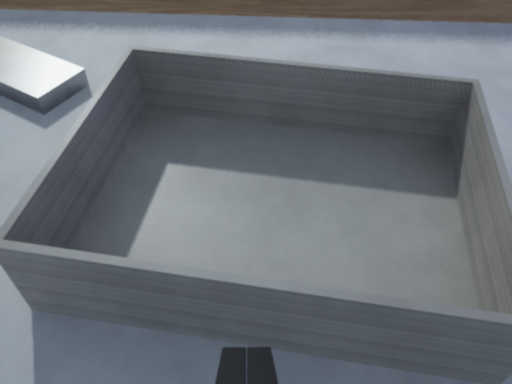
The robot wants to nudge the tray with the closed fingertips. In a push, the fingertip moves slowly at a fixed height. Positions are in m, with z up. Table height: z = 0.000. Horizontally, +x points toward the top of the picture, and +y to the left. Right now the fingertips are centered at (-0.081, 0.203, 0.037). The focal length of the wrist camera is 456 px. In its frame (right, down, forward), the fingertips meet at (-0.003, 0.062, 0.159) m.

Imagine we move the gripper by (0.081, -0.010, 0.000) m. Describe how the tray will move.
It slides along with almost no turn.
